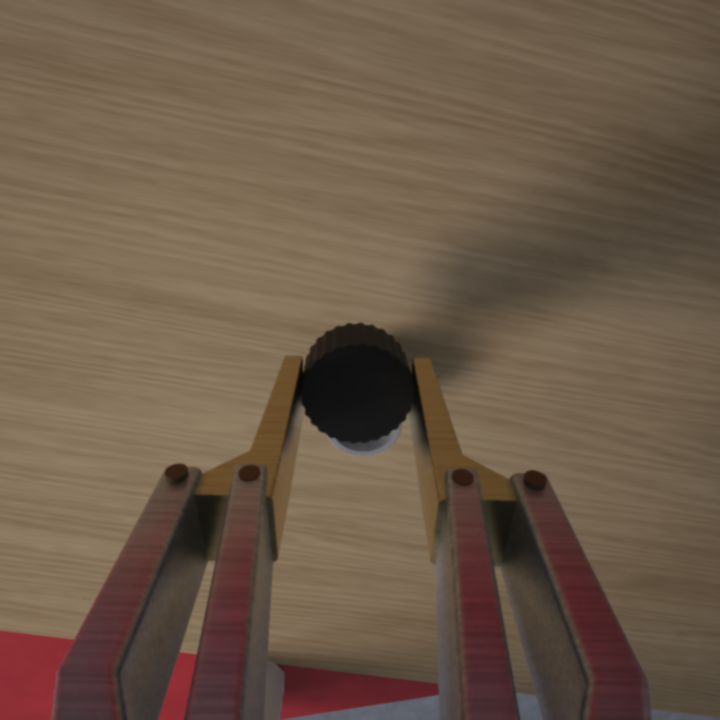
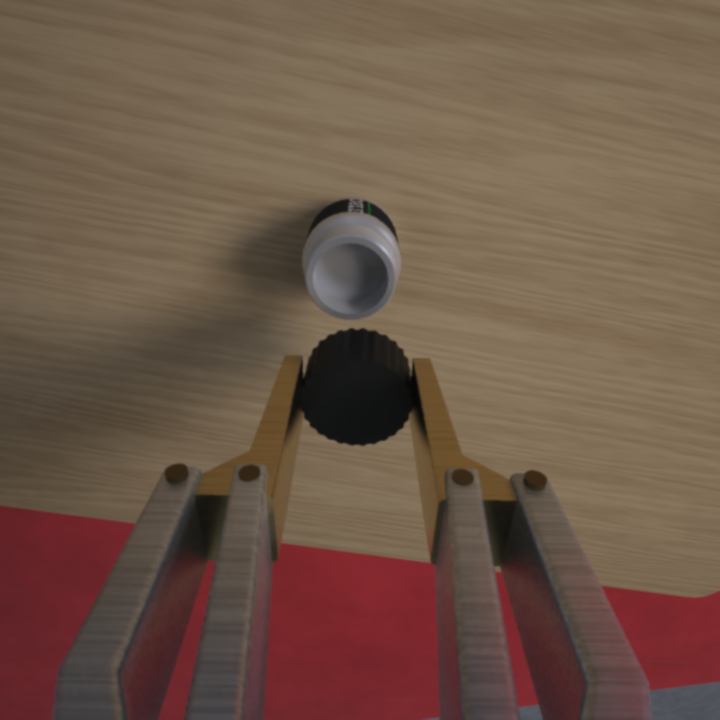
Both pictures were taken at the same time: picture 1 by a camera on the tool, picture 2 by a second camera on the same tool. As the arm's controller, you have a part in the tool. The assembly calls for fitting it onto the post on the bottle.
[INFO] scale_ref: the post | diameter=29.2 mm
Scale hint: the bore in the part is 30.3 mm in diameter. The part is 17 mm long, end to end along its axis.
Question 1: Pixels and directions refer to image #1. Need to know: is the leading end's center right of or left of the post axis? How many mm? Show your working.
Leading end at (356, 370), post at (363, 426)
Gap along the axis ≈ 9.0 mm
Pushed straight on, it lands at (356, 358)
Its miss has a component of 7.1 px left
Scale that way ≈ 2.76 px/mm
Offset = 7.1 / 2.76 = 2.6 mm
=> 2.6 mm left
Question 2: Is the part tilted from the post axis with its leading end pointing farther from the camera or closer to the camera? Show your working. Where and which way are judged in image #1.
Leading end at (356, 370)
10 mm back along its center line: (357, 385)
If it were straight, that would be at (355, 386)
The difference has a component of 1.3 px closer to the camera
At about 2.74 px/mm, that's 1.3 / 2.74 = 0.5 mm
Its tail end leans asin(0.5 / 10) = 3° that way, so its leading end points farther from the camera
=> farther
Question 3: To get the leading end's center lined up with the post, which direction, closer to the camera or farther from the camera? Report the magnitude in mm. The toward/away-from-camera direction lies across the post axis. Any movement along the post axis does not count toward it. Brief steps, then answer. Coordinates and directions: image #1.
Image #1: leading end at (356, 370), post at (363, 426)
Image #2: leading end at (358, 372), post at (350, 279)
Let g be the gap along the axis, d the offset away from image #1's camera, and s the offset to the right in image #1
s ≈ -2.6 mm
In image #1 it looks -18.3 mm out along the axis: 0.59 g + 0.81 d + 0.01 s = -18.3
In image #2 it looks 30.2 mm out along the axis: 0.38 g - 0.92 d + 0.05 s = 30.2
Solving: g = 9.1 mm, d = -29.2 mm
=> 29.2 mm farther
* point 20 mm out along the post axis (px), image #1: (363, 461)
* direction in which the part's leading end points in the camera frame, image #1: [-0.04, -0.43, 0.90]
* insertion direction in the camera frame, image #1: [0.01, -0.47, 0.88]
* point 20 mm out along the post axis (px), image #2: (349, 307)
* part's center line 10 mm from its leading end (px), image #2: (356, 390)
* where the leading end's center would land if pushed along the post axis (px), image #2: (358, 358)
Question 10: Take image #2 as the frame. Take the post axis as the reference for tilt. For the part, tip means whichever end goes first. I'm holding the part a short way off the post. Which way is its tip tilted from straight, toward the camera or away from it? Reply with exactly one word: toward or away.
toward
